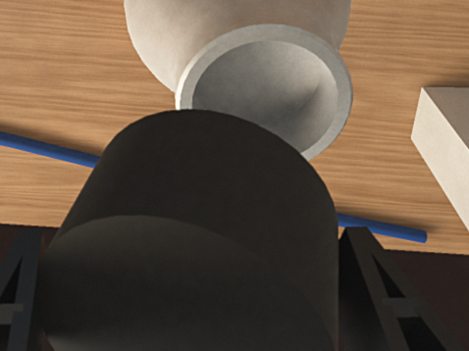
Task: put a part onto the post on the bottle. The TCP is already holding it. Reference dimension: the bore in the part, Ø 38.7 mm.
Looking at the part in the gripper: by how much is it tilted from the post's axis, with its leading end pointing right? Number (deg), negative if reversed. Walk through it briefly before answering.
Leading end at (210, 212)
20 mm back along its center line: (182, 313)
If it were straight, that would be at (221, 318)
The difference has a component of 37.5 px left
At about 6.98 px/mm, that's 37.5 / 6.98 = 5.4 mm
Its rear end leans asin(5.4 / 20) = 16° that way, so its leading end points right
=> 16
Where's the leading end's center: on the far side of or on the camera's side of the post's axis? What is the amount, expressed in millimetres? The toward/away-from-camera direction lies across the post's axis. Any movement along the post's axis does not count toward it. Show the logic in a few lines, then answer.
Leading end at (210, 212), post at (264, 104)
Gap along the axis ≈ 27.7 mm
Pushed straight on, it lands at (199, 116)
Its miss has a component of 1.2 px away from the camera
Scale that way ≈ 3.87 px/mm
Offset = 1.2 / 3.87 = 0.3 mm
=> 0.3 mm to the far side
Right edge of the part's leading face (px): (337, 218)
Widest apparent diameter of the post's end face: 171 px
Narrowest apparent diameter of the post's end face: 142 px
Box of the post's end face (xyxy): [179, 29, 350, 172]
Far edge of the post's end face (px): (275, 171)
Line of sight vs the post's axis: 36 deg
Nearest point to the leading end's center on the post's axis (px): (291, 198)
